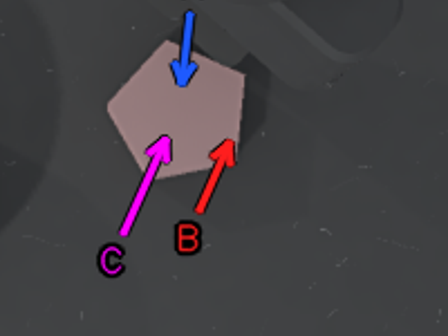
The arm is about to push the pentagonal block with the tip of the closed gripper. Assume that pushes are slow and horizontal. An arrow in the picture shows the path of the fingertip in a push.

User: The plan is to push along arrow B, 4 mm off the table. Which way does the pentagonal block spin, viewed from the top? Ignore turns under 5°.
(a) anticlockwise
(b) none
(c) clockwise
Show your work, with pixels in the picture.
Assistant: The push goes from (199, 210) to (229, 143).
In the picture, it goes mostly up.
The center of mass is at (178, 114).
The push's line passes right of the center of mass.
Pushing up, right of the center of mass, turns it counterclockwise.
Answer: a
